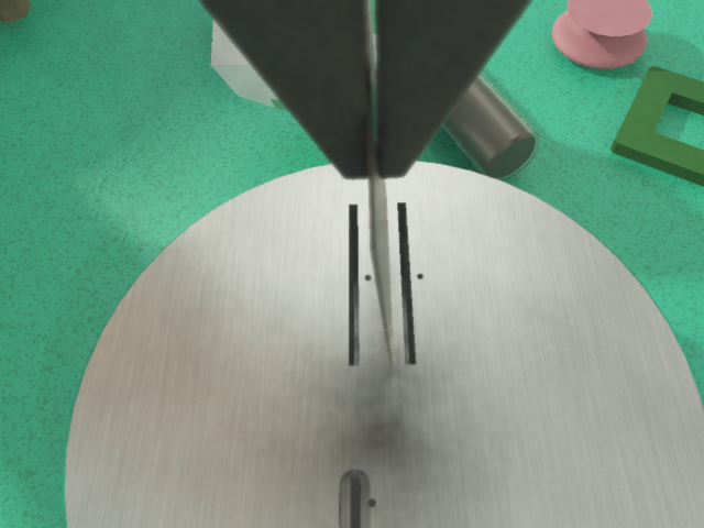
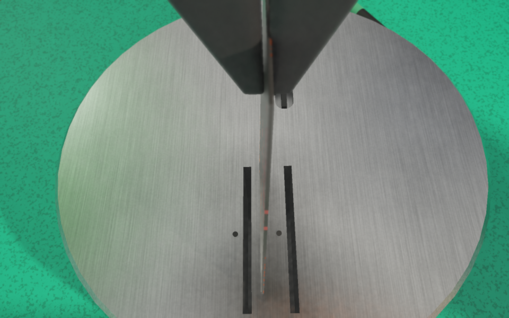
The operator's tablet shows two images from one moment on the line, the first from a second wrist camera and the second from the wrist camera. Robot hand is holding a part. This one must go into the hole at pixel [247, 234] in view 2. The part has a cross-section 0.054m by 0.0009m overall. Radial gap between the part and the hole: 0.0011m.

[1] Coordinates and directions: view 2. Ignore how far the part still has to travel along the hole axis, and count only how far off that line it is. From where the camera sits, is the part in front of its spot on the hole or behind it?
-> behind

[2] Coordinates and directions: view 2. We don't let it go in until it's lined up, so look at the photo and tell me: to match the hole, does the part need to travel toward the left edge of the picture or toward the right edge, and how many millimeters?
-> Toward the left edge, 5.6 mm

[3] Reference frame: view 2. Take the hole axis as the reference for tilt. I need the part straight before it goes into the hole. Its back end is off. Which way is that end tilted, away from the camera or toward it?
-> Away from the camera.

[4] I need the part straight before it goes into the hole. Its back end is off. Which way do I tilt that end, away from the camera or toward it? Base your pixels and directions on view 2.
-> Toward the camera.

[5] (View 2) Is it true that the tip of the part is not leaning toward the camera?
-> No

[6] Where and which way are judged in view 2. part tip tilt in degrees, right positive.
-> -4

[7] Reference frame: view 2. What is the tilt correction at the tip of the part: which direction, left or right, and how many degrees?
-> Right, 4°

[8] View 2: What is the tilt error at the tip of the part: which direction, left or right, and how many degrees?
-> Left, 4°
